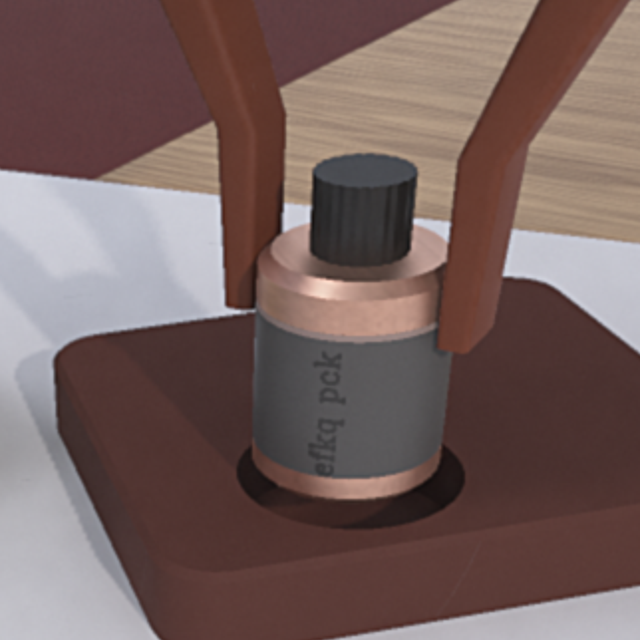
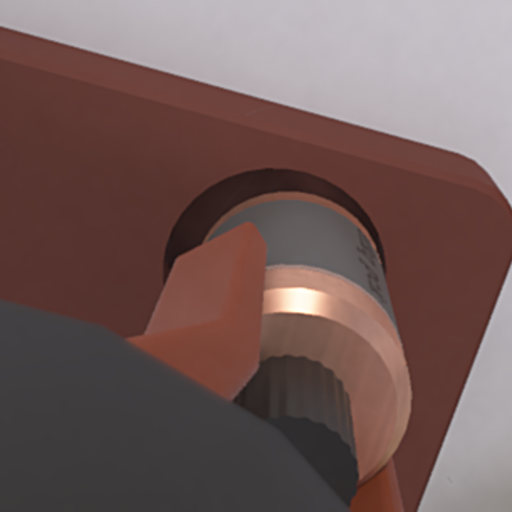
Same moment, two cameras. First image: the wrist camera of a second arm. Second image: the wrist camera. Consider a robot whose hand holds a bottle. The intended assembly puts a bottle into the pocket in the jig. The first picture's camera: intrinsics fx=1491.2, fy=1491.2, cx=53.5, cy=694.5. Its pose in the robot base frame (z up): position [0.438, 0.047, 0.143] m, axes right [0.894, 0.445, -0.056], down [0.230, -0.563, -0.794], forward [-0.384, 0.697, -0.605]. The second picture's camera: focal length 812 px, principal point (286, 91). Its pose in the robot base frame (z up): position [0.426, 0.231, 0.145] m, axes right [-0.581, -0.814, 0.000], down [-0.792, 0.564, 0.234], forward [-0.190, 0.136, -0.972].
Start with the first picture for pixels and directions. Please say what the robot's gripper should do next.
It's lined up and straight, so slide it straight in.
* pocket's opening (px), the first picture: (349, 471)
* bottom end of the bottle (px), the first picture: (344, 463)
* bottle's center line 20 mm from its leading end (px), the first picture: (352, 352)
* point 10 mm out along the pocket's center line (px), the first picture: (353, 418)
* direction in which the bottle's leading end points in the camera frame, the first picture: [0.05, 0.79, 0.61]
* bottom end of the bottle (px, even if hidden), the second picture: (288, 274)
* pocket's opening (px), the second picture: (274, 274)
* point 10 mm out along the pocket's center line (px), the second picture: (273, 302)
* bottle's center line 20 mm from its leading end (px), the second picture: (288, 337)
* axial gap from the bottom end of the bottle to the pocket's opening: 2.9 mm
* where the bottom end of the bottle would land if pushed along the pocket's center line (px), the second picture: (288, 266)
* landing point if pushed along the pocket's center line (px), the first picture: (343, 478)
